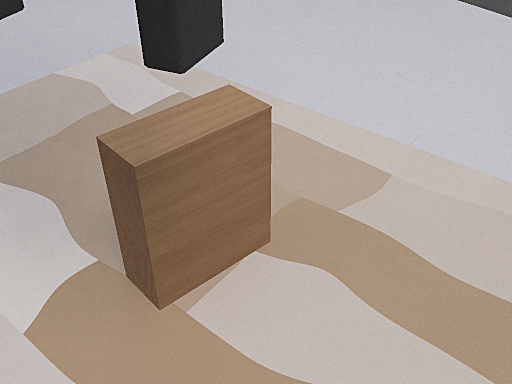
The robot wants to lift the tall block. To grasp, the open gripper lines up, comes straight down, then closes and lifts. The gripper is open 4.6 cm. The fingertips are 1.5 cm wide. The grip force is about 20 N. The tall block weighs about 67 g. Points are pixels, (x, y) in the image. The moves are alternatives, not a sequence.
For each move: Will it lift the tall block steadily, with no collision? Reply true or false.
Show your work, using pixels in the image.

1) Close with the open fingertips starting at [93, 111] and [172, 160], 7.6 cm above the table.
Way in: clear.
Between the pads: nothing. They close 0.5 cm short of it.
Answer: false

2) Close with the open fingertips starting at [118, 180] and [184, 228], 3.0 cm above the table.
Way in: a finger hits the tall block at [202, 137].
Answer: false

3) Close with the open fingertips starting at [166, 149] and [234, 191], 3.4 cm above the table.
Way in: a finger hits the tall block at [259, 112].
Answer: false

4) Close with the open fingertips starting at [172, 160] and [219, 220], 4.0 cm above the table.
Way in: clear.
The fingers overlap it by 3.1 cm from their tips.
Width at the pads: 2.9 cm
Once gripped, the pads press on it head-on.
Weight: about 67 g
Center of mass: [194, 196], 0.1 cm horizontally from the middle of where it's gripped
The pads can hold that.
Answer: true

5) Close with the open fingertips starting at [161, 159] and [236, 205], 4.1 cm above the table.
Way in: clear.
The fingers overlap it by 2.9 cm from their tips.
Width at the pads: 2.6 cm
Once gripped, the pads press on it head-on.
Weight: about 67 g
Center of mass: [194, 196], 0.3 cm horizontally from the middle of where it's gripped
The pads can hold that.
Answer: true

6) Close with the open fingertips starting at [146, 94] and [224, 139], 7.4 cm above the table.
Way in: clear.
Between the pads: nothing. They close 0.4 cm short of it.
Answer: false
